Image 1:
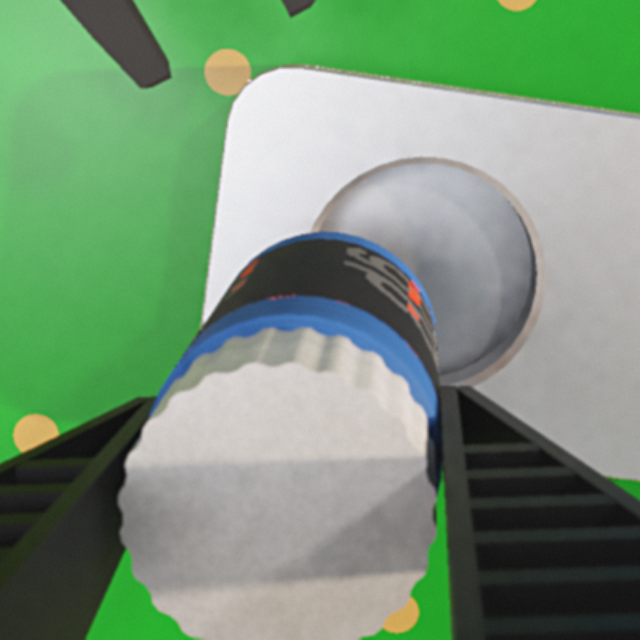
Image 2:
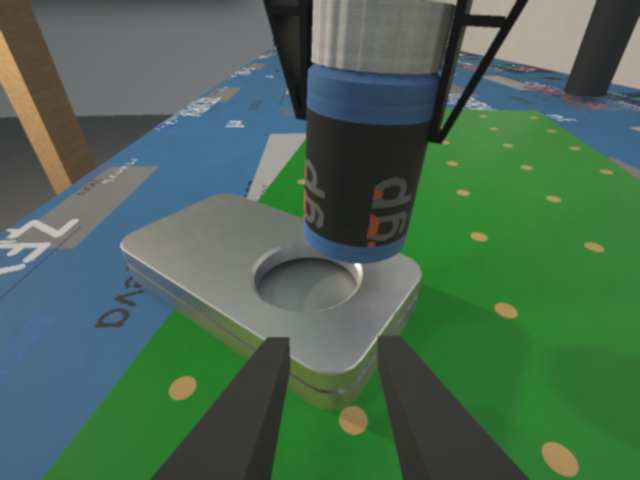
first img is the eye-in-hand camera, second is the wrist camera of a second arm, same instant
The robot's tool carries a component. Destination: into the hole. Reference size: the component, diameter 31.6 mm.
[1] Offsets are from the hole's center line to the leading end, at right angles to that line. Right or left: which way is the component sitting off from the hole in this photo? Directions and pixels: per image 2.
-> right
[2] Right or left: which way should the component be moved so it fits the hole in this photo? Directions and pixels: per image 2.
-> left
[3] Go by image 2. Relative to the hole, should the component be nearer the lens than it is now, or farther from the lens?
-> Farther
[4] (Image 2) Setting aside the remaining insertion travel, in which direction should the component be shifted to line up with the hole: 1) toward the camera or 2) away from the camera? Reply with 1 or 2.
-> 2
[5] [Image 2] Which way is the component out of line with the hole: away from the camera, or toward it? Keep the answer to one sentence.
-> It is out of line toward the camera.
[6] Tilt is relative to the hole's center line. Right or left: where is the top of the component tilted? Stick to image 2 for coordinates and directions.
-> right
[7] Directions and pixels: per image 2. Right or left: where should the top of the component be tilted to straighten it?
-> left
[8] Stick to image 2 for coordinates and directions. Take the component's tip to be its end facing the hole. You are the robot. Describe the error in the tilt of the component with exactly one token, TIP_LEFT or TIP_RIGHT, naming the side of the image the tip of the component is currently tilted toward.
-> TIP_LEFT
